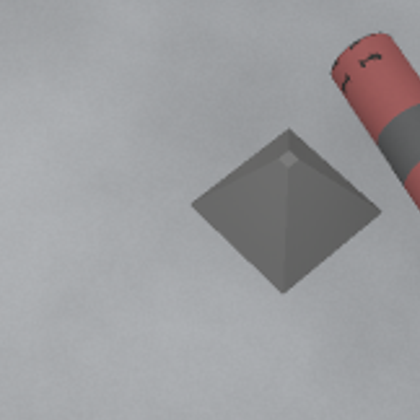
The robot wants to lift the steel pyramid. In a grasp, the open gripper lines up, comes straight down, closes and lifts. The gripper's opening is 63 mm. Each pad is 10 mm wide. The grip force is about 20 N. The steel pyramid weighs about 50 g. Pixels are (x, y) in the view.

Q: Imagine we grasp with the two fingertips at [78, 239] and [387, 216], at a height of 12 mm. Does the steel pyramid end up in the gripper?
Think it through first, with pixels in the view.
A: Way in: clear.
The fingers overlap it by 3 mm from their tips.
They meet a corner or a slope.
That's too steep for friction to hold.
Answer: No
